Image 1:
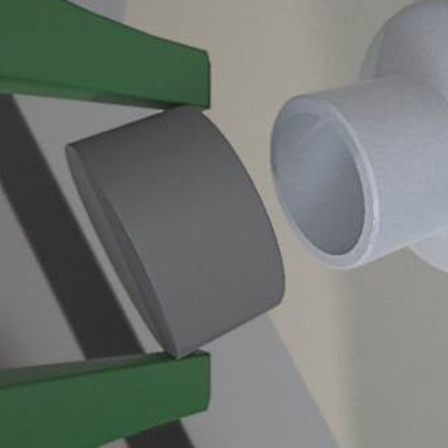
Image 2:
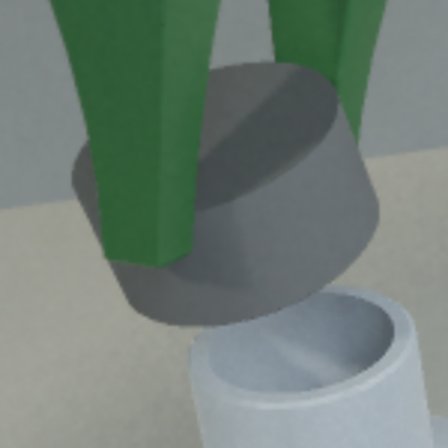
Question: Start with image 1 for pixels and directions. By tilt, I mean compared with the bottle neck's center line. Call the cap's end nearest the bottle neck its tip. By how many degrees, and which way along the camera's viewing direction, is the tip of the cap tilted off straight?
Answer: 9° toward the camera
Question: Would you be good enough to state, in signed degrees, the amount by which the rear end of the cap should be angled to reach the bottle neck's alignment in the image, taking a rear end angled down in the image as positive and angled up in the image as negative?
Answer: -6°
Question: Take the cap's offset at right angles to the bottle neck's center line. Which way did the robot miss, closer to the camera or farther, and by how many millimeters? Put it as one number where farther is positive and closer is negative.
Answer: +4 mm
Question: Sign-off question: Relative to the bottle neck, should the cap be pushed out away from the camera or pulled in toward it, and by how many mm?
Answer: In toward the camera, 4 mm
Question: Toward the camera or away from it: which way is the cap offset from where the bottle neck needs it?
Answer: Away
